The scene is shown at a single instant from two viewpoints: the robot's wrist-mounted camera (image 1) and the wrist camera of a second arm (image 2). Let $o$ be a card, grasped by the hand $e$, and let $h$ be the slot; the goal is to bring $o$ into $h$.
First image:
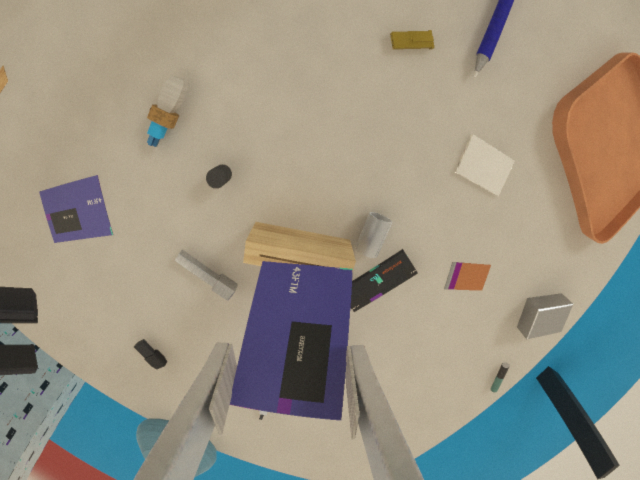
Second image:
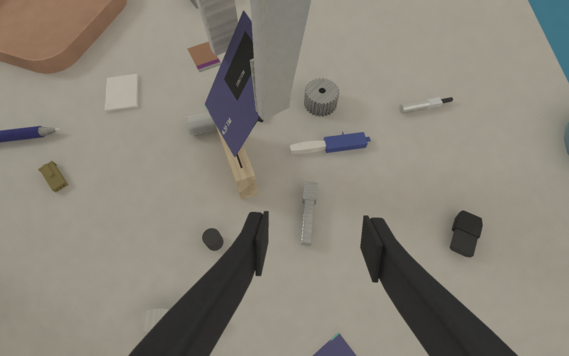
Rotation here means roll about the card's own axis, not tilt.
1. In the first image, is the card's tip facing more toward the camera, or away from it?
away

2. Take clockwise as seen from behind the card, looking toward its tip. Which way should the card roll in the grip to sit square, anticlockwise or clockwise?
clockwise

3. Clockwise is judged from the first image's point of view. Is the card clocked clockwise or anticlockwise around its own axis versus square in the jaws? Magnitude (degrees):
anticlockwise, 1.7°
